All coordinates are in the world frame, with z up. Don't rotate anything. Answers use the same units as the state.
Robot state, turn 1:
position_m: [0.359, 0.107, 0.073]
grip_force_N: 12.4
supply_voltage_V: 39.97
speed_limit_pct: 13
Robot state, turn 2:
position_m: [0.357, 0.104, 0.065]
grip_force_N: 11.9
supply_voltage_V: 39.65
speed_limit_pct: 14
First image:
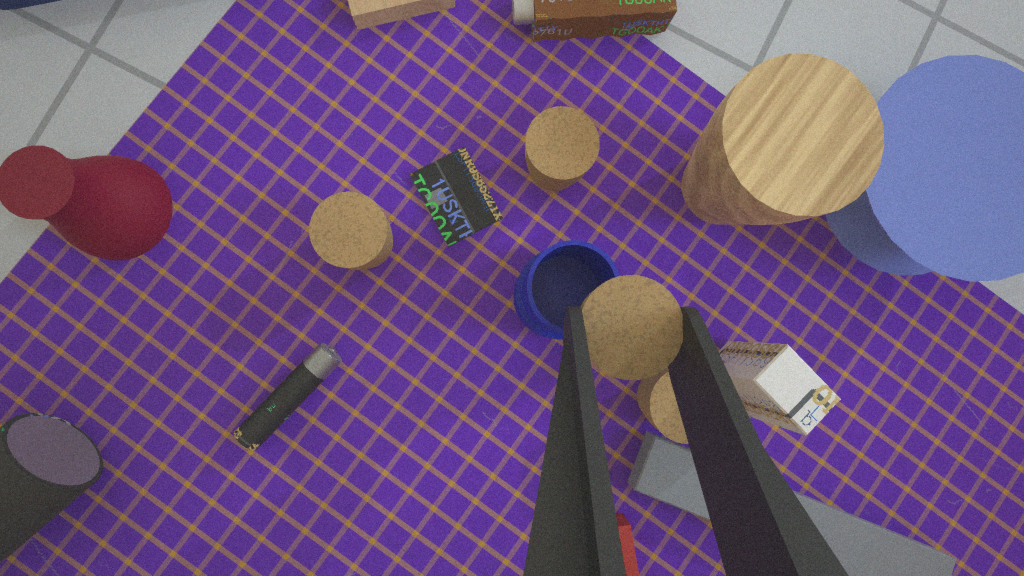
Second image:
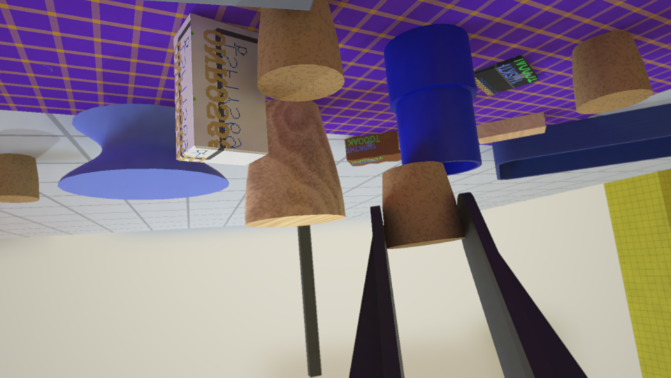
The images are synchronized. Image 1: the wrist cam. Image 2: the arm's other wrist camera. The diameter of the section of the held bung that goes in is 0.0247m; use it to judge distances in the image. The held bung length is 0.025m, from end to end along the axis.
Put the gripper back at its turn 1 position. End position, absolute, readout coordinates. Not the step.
[0.359, 0.107, 0.073]

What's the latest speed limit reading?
14%
